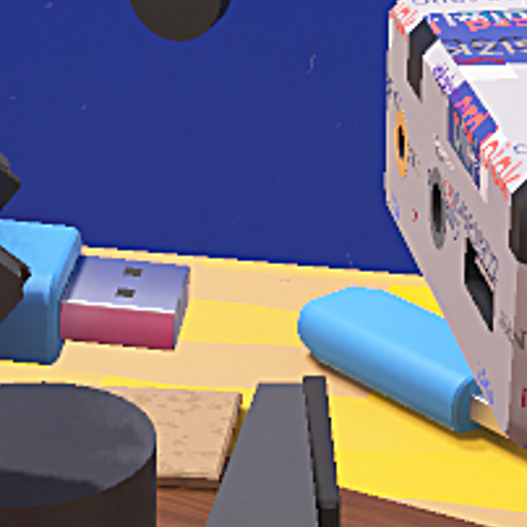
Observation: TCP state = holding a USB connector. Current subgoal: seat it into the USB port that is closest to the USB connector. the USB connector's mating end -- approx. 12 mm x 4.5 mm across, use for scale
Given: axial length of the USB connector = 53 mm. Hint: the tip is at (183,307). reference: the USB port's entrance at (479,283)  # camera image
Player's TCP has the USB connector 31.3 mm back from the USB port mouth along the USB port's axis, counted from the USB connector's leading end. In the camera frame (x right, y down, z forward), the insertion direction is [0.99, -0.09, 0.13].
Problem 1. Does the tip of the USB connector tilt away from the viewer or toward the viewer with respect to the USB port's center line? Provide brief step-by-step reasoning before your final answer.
If it were straight, the USB connector would be seen about 85° from end-on
It's seen about 95° from end-on
Its tail end leans 95 - 85 = 10° away from the viewer, so its tip points toward the viewer
Answer: toward
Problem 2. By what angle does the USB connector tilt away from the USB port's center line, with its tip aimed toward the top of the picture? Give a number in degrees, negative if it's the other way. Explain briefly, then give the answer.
Tip at (183,307)
10 mm back along its center line: (87,298)
If it were straight, that would be at (86,314)
The difference has a component of 16.4 px toward the top of the picture
At about 9.8 px/mm, that's 16.4 / 9.8 = 1.7 mm
Its tail end leans asin(1.7 / 10) = 10° that way, so its tip points toward the bottom of the picture
Answer: -10
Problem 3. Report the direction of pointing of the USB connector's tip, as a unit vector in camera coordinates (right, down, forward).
[0.99, 0.11, -0.02]
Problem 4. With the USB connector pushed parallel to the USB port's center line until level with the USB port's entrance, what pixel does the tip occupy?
(478,287)
